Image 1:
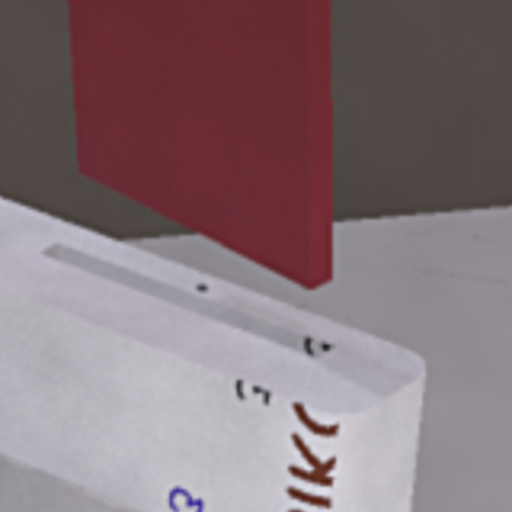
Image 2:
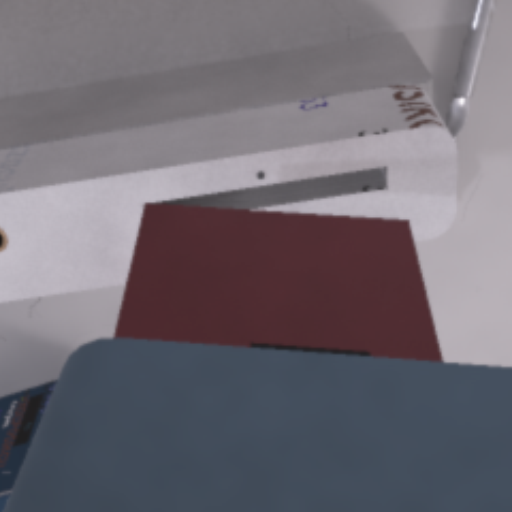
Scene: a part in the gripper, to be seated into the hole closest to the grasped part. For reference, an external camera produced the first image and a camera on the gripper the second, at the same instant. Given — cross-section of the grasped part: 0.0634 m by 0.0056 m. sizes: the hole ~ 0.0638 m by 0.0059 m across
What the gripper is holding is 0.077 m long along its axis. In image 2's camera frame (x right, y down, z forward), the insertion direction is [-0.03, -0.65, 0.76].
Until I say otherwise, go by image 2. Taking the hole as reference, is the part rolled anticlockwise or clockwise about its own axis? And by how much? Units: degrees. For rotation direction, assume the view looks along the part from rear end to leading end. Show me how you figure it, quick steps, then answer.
Across its leading end, its midline runs from (145, 212) to (406, 229)
Matched to the hole, that would run from (150, 238) to (409, 204)
So it's rolled about 12° clockwise
Final answer: Clockwise, 12°

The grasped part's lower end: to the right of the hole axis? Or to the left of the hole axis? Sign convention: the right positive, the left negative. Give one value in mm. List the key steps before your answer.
Leading end at (277, 221), hole at (264, 196)
Gap along the axis ≈ 15.8 mm
Pushed straight in, it lands at (275, 194)
Its miss has a component of 11.3 px to the right
Scale that way ≈ 3.86 px/mm
Offset = 11.3 / 3.86 = 2.9 mm
Final answer: +2.9

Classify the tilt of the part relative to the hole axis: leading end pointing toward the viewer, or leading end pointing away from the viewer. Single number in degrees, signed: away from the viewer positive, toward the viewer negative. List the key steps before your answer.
If it were straight, the part would be seen about 25° from end-on
It's seen about 31° from end-on
Its rear end leans 31 - 25 = 6° away from the viewer, so its leading end points toward the viewer
Final answer: -6

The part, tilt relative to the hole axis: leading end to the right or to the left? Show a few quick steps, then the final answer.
Leading end at (277, 221)
30 mm back along its center line: (278, 295)
If it were straight, that would be at (281, 283)
The difference has a component of 4.3 px to the left
At about 4.69 px/mm, that's 4.3 / 4.69 = 0.9 mm
Its rear end leans asin(0.9 / 30) = 2° that way, so its leading end points to the right
Final answer: Right
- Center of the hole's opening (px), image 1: (183, 299)
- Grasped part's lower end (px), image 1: (201, 225)
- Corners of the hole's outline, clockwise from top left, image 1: (38, 253), (57, 243), (335, 347), (317, 358)
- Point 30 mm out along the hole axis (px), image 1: (192, 148)
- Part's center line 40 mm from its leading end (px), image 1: (194, 19)
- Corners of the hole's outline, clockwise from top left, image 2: (141, 204), (386, 166), (387, 188), (147, 225)
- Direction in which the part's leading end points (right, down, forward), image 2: [0.00, -0.72, 0.69]
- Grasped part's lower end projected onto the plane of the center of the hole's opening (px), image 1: (196, 303)

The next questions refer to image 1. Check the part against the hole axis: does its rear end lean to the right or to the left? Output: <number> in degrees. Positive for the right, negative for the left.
-5
